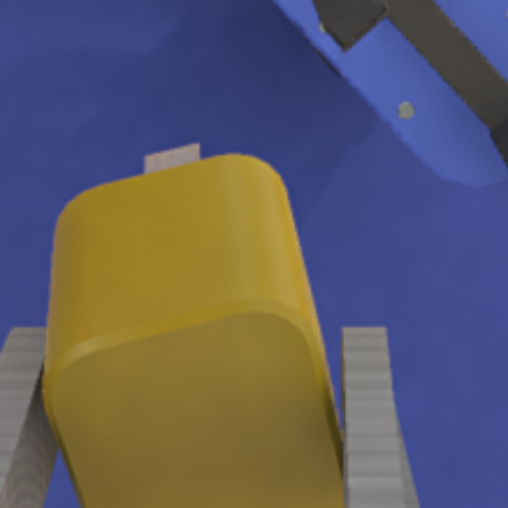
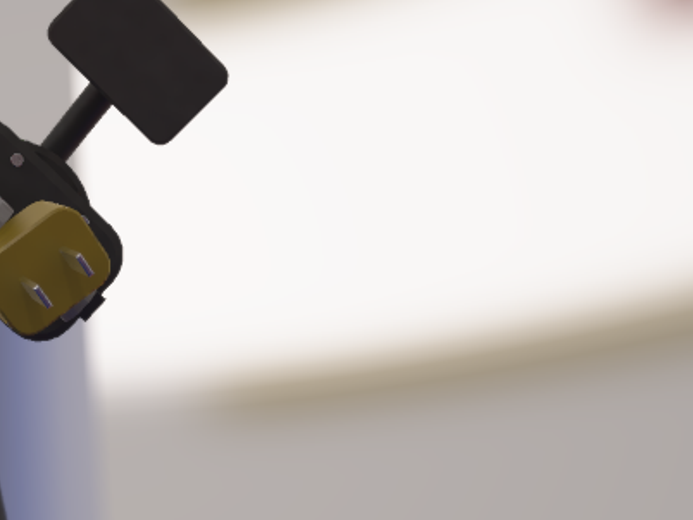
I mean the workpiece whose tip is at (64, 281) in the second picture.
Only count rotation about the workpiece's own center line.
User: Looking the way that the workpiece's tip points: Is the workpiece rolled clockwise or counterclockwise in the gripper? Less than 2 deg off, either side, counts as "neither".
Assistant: Counterclockwise

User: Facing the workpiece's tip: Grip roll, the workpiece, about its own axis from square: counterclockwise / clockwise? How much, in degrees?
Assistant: Clockwise, 11 deg

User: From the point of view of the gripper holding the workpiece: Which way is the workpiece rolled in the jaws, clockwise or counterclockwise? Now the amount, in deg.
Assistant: Counterclockwise, 11 deg
